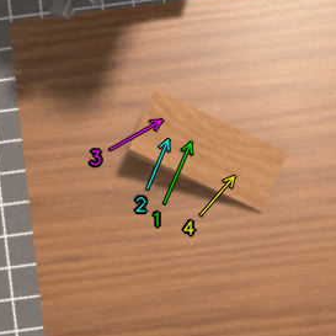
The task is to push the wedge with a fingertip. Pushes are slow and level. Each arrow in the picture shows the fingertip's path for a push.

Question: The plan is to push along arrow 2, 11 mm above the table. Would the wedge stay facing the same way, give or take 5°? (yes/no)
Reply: no
